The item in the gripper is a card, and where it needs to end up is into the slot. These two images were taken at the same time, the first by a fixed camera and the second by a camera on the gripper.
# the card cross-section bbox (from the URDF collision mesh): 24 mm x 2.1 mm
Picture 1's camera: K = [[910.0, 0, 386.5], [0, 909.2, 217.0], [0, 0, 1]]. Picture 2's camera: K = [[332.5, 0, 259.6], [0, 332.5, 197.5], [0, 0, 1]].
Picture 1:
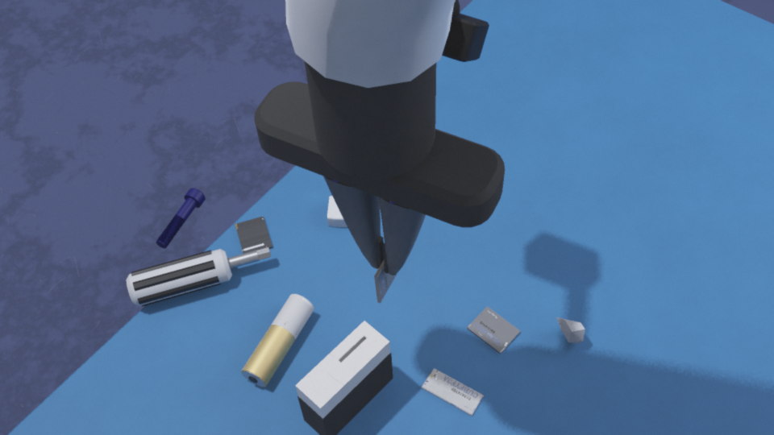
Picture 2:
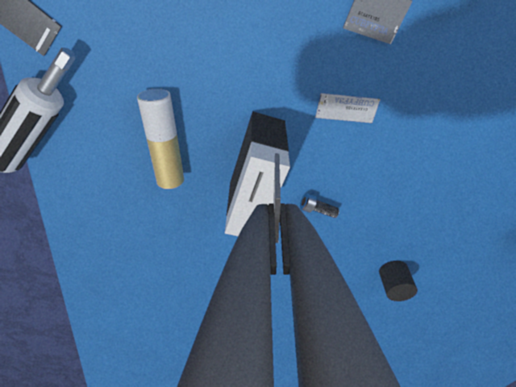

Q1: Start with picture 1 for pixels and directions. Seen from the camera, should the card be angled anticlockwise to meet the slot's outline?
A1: No
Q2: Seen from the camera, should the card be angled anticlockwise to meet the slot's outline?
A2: No
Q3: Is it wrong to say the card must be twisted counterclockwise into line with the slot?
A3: Yes
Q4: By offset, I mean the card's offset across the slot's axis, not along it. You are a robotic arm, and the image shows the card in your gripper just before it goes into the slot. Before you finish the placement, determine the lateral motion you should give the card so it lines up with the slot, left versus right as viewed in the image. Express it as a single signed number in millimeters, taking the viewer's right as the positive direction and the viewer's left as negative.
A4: -26.8 mm
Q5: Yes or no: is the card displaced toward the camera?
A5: No
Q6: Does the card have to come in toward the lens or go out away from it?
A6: in
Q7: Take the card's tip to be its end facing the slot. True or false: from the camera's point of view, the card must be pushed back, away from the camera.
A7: False
